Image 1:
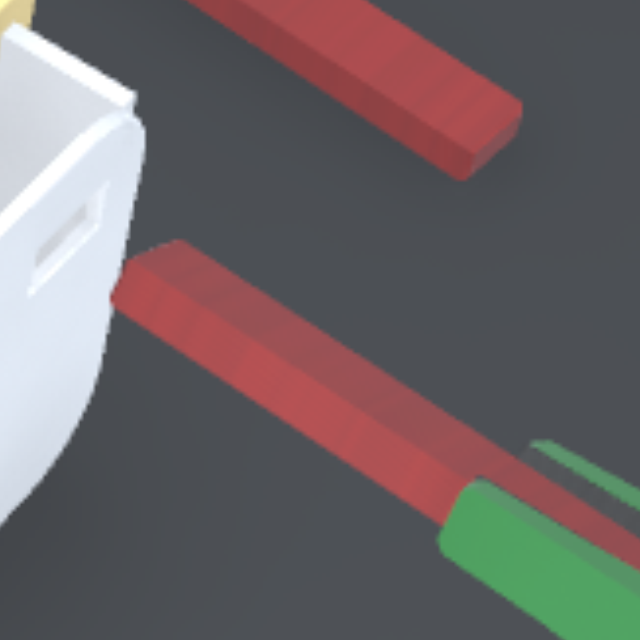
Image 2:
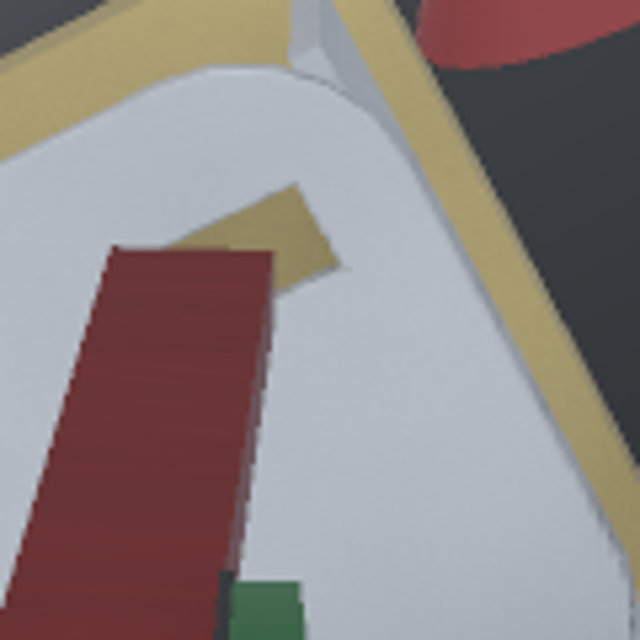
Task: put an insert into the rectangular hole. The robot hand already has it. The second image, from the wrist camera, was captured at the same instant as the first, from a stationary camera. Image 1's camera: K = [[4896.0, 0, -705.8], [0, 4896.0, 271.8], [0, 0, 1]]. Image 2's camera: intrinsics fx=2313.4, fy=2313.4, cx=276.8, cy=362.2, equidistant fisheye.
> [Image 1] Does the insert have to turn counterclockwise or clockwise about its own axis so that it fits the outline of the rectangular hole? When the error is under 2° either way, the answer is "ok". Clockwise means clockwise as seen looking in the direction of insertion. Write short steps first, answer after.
Across its tip, its midline runs from (132, 285) to (149, 250)
Matched to the rectangular hole, that would run from (137, 281) to (143, 254)
So it's rolled about 28° clockwise
Answer: Counterclockwise
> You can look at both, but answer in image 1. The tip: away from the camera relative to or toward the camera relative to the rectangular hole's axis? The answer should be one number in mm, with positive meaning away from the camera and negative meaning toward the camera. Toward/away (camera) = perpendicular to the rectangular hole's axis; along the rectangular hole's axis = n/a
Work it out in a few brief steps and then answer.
Image 1: tip at (140, 268), rectangular hole at (68, 238)
Image 2: tip at (193, 283), rectangular hole at (241, 265)
Let g be the gap along the axis, d the offset away from image 1's camera, and s the offset downward in image 1
s ≈ -1.6 mm
In image 1 it looks 9.7 mm out along the axis: 0.96 g + 0.29 d = 9.7
In image 2 it looks -3.8 mm across the axis (right is positive): 0.94 d - 0.34 s = -3.8
Solving: g = 11.5 mm, d = -4.6 mm
Answer: -4.6
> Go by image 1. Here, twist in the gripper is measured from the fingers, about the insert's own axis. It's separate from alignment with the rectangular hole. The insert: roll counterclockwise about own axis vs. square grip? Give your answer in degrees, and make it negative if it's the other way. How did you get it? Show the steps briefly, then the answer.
Across its tip, its midline runs from (132, 285) to (149, 250)
Square in the fingers, that would run from (132, 285) to (149, 250)
So it's rolled about 0°
Answer: 0
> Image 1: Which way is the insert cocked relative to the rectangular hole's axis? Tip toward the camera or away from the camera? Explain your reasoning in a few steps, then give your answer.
If it were straight, the insert would be seen about 74° from end-on
It's seen about 72° from end-on
Its tail end leans 74 - 72 = 2° toward the camera, so its tip points away from the camera
Answer: Away
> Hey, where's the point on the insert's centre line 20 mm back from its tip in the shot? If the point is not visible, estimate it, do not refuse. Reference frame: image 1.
(268, 352)
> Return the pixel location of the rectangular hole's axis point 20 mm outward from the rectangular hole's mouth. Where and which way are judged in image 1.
(197, 318)
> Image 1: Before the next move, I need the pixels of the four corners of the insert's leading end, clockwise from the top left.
(127, 259), (170, 241), (153, 276), (109, 295)
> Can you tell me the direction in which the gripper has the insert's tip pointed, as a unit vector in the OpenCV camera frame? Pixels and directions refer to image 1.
[-0.73, -0.53, 0.44]
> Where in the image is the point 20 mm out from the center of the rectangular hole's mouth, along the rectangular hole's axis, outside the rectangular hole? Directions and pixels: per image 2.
(232, 367)
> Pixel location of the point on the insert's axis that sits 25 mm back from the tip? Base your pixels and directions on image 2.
(161, 430)
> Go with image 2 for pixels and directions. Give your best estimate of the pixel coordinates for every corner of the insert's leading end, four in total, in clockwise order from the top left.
(121, 251), (265, 254), (265, 315), (122, 311)
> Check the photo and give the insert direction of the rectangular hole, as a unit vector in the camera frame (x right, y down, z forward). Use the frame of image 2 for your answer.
[0.02, -0.44, 0.90]
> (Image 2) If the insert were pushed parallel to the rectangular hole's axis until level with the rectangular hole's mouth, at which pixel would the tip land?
(200, 228)
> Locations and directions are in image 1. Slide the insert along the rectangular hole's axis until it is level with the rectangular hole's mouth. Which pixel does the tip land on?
(66, 222)
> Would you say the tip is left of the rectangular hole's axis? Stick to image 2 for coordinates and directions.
Yes
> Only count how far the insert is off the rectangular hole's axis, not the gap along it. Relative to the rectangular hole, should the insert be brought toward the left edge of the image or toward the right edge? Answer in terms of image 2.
It should be brought toward the right edge.
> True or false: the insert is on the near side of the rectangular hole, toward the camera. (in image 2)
True
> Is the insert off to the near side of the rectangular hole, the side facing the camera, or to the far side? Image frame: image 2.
near
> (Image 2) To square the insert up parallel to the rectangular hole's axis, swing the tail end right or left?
Right
